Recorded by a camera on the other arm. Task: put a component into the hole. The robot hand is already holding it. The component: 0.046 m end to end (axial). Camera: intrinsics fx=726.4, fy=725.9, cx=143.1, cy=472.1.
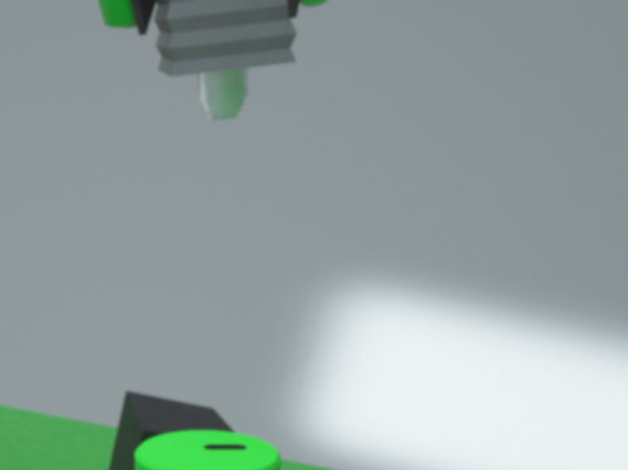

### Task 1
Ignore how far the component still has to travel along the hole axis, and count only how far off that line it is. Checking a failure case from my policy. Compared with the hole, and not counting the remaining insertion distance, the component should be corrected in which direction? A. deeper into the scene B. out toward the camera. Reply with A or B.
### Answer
A
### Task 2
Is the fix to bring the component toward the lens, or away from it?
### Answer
Away from the lens, 1 mm.
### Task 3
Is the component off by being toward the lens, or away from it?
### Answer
Toward the lens, 1 mm.
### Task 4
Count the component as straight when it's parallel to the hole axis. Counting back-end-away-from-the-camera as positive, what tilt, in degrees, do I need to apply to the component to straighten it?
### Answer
13 degrees
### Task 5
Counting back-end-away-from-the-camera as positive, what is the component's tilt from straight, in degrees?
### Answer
-13 degrees
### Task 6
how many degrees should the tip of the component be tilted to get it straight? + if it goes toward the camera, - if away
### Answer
+13°
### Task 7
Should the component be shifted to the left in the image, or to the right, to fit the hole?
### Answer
It should be shifted to the right.
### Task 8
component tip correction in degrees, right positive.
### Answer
-4
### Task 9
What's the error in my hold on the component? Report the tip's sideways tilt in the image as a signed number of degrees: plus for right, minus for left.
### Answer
4°
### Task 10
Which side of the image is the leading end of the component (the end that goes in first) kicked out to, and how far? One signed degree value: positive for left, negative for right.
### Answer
-4°
